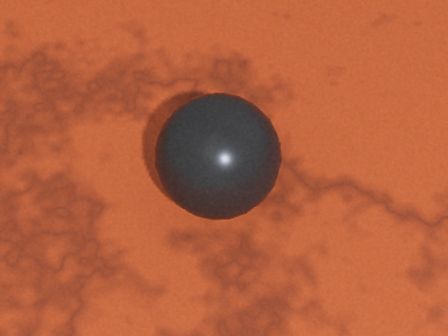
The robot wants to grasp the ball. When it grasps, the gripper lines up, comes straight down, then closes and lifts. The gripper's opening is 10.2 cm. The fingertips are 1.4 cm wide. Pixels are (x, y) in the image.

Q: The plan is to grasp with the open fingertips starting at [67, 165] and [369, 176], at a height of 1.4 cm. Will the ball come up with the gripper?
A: Yes
